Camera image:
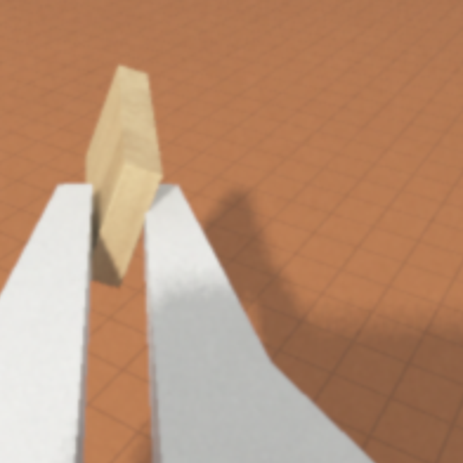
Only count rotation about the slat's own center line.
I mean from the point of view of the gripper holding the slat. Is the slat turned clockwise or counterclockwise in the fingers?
Clockwise

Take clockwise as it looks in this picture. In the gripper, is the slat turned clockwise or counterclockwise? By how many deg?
Clockwise, 19°

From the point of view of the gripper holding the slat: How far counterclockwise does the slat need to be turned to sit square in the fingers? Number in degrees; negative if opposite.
19

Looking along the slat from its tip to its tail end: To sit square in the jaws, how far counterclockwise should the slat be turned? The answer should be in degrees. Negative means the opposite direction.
-19

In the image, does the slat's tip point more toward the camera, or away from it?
Away
